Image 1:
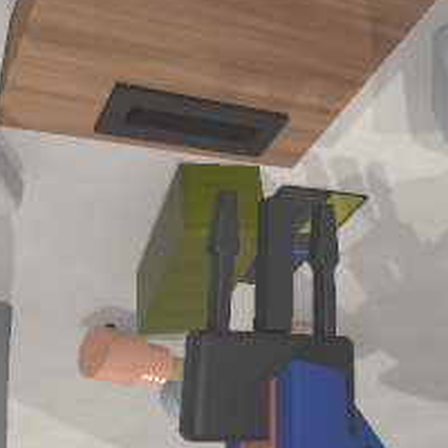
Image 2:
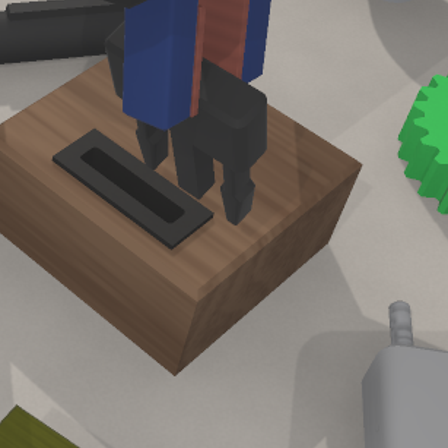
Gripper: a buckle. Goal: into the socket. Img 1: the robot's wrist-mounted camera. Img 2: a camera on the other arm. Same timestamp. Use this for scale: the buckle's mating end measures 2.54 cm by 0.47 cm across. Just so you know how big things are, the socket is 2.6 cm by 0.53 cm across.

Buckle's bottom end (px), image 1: [276, 199]
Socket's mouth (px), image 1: [194, 126]
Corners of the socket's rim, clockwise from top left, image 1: [131, 105], [261, 128], [249, 144], [121, 123]
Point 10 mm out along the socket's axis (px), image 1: [198, 172]
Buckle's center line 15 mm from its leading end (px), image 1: [273, 286]
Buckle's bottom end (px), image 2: [196, 185]
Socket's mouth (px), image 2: [131, 184]
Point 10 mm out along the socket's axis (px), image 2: [138, 149]
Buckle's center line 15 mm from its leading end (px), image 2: [191, 143]
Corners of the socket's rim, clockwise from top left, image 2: [78, 157], [95, 145], [187, 212], [170, 224]
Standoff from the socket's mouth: 13 mm
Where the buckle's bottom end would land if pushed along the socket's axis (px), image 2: [185, 229]
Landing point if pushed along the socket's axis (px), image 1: [265, 142]

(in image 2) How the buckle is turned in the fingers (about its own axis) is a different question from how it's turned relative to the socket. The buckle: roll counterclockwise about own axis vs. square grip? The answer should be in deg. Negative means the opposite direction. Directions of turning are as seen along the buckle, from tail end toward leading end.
1

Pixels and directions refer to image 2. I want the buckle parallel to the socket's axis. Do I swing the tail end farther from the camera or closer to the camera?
Farther

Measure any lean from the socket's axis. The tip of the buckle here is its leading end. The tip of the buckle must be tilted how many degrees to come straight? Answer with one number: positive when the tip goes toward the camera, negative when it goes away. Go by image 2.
+16°

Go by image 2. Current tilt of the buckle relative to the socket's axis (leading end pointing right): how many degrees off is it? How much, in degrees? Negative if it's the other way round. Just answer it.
11

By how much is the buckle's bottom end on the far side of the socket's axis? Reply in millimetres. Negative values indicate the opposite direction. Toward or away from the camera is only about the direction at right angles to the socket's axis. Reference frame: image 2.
-10

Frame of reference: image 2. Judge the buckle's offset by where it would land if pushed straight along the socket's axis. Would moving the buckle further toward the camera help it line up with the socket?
No

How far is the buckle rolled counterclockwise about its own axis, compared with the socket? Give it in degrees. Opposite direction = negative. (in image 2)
1
